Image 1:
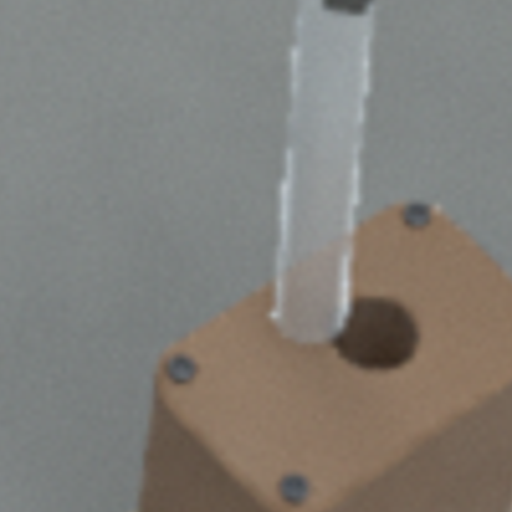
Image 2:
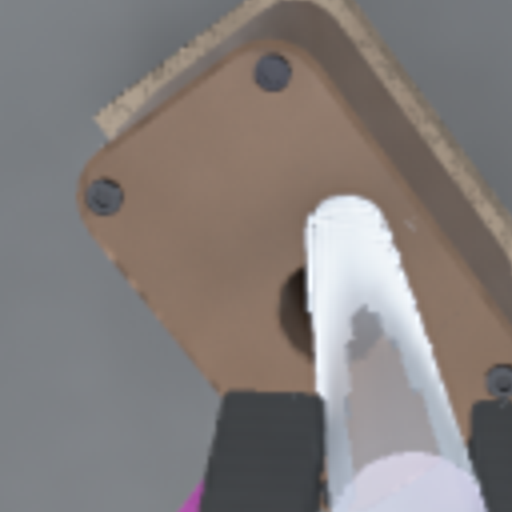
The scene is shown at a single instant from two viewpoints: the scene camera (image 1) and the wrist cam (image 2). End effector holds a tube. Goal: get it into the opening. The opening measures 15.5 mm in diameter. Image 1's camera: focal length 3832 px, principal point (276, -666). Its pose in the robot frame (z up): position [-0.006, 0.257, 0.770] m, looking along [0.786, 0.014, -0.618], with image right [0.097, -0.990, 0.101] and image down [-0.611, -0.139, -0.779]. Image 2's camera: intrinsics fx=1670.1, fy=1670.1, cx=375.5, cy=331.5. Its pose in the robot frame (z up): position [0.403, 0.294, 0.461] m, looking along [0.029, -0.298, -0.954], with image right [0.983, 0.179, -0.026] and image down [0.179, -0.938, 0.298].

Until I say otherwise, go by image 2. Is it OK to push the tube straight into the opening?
No. Tilt the tube's tail end 5° to the left and 3° further from the camera, pivoting on its tip. Move the tube 11.3 mm further from the camera. Then slide it straight in.
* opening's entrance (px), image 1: (374, 331)
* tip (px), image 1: (309, 319)
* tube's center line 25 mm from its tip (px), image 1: (318, 216)
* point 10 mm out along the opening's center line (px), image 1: (381, 294)
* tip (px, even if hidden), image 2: (346, 236)
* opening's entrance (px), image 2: (332, 311)
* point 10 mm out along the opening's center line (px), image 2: (329, 333)
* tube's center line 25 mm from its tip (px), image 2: (355, 277)
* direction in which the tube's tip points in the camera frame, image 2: [-0.06, -0.26, 0.96]
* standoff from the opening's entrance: 0.7 mm
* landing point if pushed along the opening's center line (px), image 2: (346, 235)
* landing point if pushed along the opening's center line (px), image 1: (308, 322)

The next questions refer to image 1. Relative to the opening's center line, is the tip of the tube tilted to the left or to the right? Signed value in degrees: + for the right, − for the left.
3
